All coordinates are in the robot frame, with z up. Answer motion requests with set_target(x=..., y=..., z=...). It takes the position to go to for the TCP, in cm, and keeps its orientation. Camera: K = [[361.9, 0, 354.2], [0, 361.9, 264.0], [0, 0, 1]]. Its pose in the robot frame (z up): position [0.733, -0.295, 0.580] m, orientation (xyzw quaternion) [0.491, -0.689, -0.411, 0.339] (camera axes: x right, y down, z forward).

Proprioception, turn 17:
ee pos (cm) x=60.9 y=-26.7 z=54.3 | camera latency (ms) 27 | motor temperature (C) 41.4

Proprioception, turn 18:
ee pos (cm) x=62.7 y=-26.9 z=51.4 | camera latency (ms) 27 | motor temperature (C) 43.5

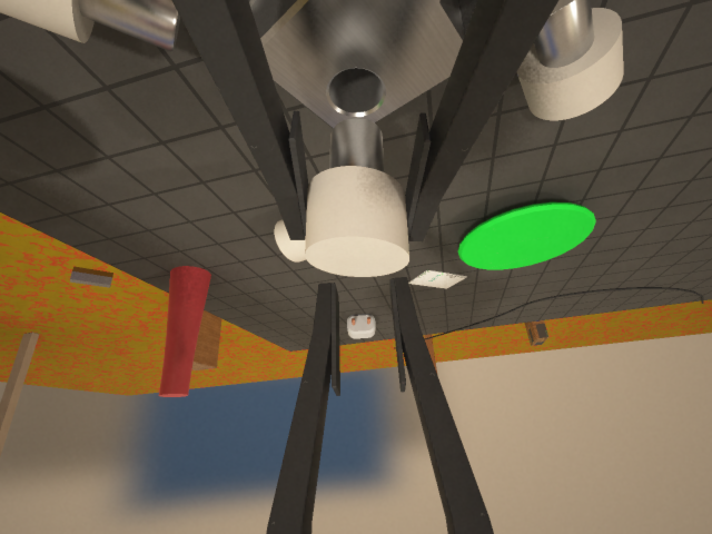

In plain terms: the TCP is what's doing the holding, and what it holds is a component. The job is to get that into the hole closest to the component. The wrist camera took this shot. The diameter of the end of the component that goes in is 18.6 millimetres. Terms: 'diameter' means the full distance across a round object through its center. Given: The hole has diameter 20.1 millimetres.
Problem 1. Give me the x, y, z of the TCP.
x=62.7 y=-26.9 z=51.4

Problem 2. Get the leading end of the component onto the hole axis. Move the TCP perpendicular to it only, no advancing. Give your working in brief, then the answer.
Now at x=62.7 y=-26.9 z=51.4
Move by x=0.3 y=-0.1 z=0.0
x: 62.7 + 0.3 = 63.0
y: -26.9 - 0.1 = -27.0
z: 51.4 + 0.0 = 51.4
Answer: set_target(x=63.0, y=-27.0, z=51.4)

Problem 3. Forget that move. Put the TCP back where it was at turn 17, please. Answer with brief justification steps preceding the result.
Now at x=62.7 y=-26.9 z=51.4
Move by x=-1.8 y=0.2 z=2.9
x: 62.7 - 1.8 = 60.9
y: -26.9 + 0.2 = -26.7
z: 51.4 + 2.9 = 54.3
Answer: set_target(x=60.9, y=-26.7, z=54.3)
